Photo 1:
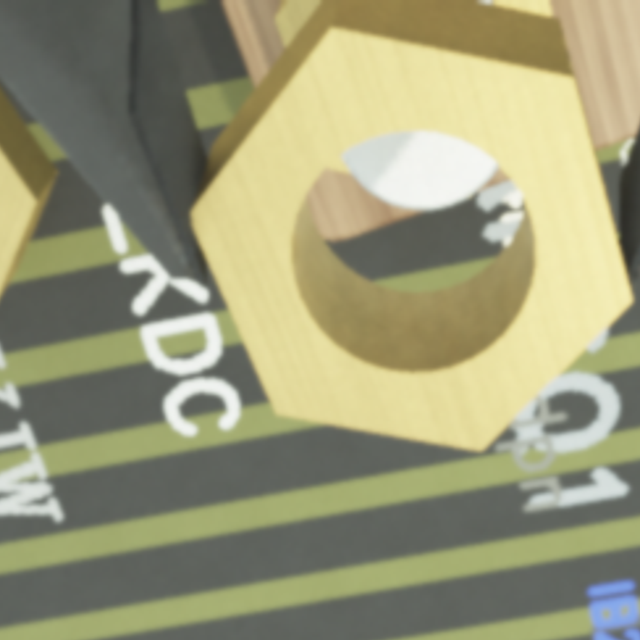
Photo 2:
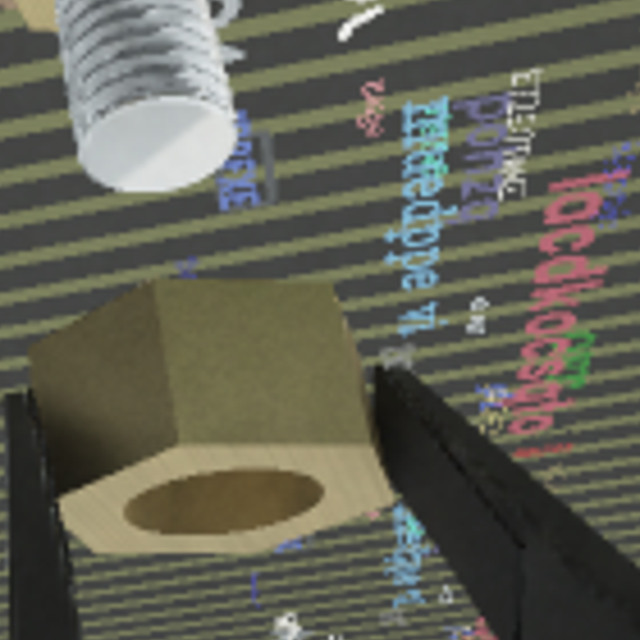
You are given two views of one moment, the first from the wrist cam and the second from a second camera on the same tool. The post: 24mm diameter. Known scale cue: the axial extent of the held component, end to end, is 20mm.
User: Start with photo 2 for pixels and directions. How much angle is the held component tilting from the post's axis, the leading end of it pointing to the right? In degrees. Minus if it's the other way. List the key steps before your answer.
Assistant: Leading end at [195, 347]
20 mm back along its center line: [222, 500]
If it were straight, that would be at [224, 496]
The difference has a component of 3.4 px to the left
At about 8.4 px/mm, that's 3.4 / 8.4 = 0.4 mm
Its rear end leans asin(0.4 / 20) = 1° that way, so its leading end points to the right
So: 1
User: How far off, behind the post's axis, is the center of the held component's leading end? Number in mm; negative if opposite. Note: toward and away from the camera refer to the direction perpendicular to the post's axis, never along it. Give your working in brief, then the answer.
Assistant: Photo 2: leading end at [195, 347], post at [158, 149]
Photo 1: leading end at [416, 184], post at [422, 117]
Let g be the gap along the axis, d the offset away from photo 2's camera, and s the offset to the right in photo 2
s ≈ -0.5 mm
In photo 2 it looks 25.9 mm out along the axis: 0.81 g + 0.58 d = 25.9
In photo 1 it looks 6.7 mm out along the axis: 0.23 g + 0.96 d - 0.19 s = 6.7
Solving: g = 32.6 mm, d = -0.9 mm
So: -0.9
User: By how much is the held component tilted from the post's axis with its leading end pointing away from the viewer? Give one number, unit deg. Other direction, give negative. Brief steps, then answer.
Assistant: Leading end at [195, 347]
20 mm back along its center line: [222, 500]
If it were straight, that would be at [224, 496]
The difference has a component of 4.4 px away from the viewer
At about 3.22 px/mm, that's 4.4 / 3.22 = 1.4 mm
Its rear end leans asin(1.4 / 20) = 4° that way, so its leading end points toward the viewer
So: -4
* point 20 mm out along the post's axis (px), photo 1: [422, 160]
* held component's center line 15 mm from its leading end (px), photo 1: [414, 237]
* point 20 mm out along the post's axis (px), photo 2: [182, 267]
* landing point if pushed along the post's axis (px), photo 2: [154, 146]
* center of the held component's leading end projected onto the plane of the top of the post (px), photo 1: [417, 111]
